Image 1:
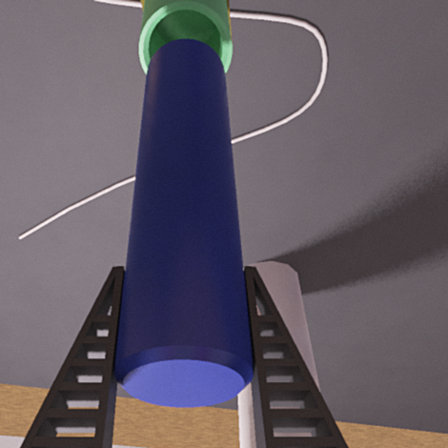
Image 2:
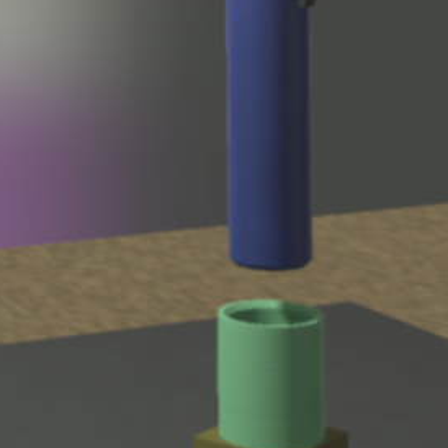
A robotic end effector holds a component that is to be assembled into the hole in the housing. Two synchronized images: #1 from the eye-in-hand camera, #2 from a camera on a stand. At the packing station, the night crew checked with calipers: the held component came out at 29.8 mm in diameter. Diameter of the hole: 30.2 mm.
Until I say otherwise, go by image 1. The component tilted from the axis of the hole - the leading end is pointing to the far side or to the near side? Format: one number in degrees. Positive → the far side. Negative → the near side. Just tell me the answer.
0
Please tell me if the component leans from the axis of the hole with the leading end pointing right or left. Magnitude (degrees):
0°
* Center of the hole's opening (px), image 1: (185, 53)
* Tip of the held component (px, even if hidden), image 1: (185, 77)
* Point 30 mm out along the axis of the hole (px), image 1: (185, 94)
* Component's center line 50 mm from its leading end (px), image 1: (185, 162)
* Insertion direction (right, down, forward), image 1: [0.00, -0.82, 0.58]
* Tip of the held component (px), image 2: (270, 263)
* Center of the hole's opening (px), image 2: (270, 313)
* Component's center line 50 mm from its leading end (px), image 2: (269, 124)
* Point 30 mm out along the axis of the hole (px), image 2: (270, 230)
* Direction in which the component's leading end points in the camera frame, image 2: [0.01, 1.00, 0.03]
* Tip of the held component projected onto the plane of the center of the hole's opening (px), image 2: (270, 313)
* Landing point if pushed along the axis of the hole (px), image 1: (185, 53)
